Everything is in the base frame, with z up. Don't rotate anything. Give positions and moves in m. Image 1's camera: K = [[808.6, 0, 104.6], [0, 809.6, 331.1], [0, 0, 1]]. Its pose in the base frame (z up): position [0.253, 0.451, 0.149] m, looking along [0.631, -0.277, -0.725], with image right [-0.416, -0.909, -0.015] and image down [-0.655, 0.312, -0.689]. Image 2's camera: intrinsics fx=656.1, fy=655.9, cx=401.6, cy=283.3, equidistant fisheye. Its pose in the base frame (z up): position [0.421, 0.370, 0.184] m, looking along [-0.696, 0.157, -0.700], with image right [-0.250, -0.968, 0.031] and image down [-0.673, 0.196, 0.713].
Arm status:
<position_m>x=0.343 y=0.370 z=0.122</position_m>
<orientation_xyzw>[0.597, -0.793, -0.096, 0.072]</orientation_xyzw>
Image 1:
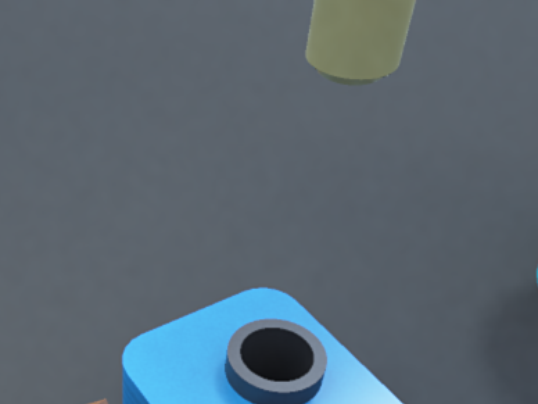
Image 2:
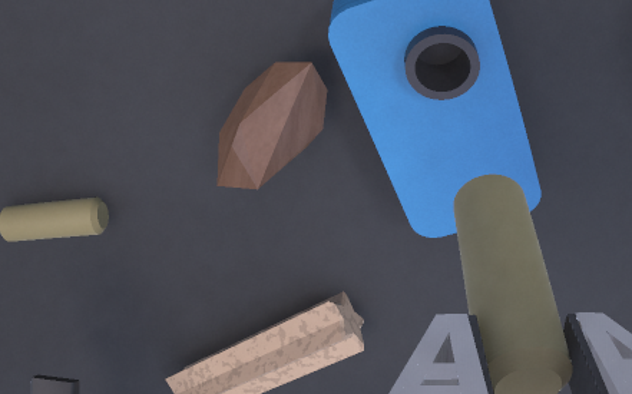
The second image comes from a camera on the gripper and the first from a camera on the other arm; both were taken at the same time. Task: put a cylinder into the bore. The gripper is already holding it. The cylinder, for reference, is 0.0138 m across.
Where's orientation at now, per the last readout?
[0.597, -0.793, -0.096, 0.072]
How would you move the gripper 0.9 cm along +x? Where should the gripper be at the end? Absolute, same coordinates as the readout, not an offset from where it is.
x=0.352 y=0.370 z=0.122
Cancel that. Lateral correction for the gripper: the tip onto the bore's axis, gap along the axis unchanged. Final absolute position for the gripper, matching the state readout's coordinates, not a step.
x=0.341 y=0.374 z=0.122
